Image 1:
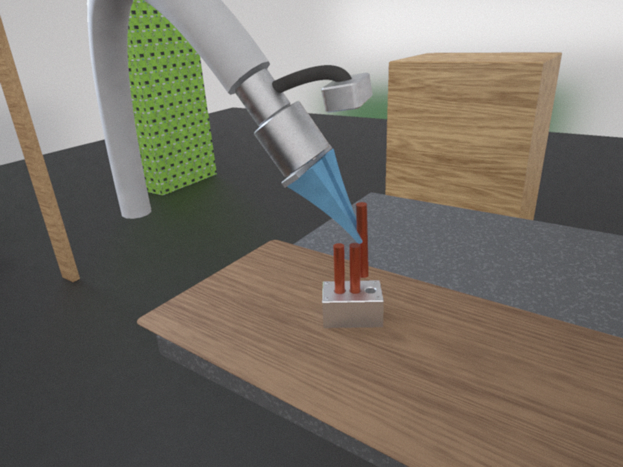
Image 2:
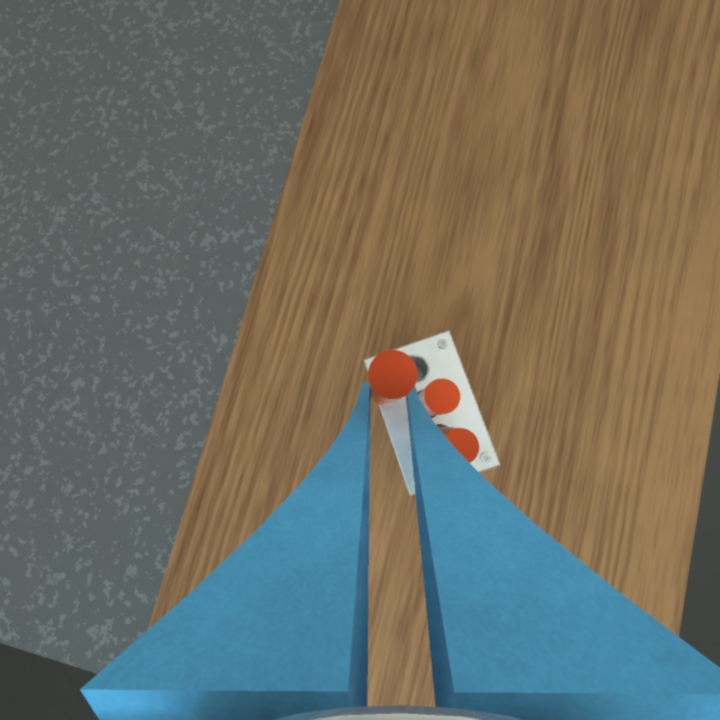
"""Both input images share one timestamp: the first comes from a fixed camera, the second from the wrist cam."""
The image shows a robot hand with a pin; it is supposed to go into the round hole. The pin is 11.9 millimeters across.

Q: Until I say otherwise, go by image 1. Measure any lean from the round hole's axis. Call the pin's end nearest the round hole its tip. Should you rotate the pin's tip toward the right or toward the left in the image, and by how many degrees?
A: Toward the left, 2°
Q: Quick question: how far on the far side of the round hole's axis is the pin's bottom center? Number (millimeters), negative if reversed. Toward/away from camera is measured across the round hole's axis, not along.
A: 16.5
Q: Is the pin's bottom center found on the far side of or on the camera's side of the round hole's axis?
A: Far side
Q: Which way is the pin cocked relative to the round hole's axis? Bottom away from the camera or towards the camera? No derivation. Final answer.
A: Away
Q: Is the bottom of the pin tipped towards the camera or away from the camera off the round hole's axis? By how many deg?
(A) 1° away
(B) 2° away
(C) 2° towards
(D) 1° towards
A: B
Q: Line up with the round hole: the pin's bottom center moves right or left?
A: Right
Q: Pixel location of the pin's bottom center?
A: (363, 275)
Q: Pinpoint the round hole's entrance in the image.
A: (370, 290)
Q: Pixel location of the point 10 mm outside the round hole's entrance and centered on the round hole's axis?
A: (370, 282)
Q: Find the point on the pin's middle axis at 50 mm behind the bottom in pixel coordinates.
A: (362, 236)
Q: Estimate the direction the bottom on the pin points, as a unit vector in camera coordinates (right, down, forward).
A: [0.08, 0.89, 0.44]
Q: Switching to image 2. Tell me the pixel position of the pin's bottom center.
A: (384, 392)
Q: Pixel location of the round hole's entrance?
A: (414, 369)
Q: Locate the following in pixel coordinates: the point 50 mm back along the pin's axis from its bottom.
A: (387, 385)
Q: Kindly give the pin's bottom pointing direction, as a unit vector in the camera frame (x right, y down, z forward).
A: [0.04, 0.13, 0.99]
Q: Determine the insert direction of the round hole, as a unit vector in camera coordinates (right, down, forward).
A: [0.07, 0.15, 0.99]
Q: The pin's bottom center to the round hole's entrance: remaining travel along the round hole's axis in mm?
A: 9.4 mm
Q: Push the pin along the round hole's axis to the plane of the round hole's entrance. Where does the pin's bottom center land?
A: (384, 394)
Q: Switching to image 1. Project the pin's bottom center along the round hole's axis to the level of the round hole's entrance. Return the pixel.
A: (363, 282)
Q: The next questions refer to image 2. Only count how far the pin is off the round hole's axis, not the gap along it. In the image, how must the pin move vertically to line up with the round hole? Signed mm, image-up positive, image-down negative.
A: +11.8 mm
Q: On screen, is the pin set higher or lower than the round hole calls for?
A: lower
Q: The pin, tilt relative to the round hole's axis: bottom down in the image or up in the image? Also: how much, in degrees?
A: Up, 1°
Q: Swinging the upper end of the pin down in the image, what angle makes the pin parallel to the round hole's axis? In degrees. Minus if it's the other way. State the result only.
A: -1
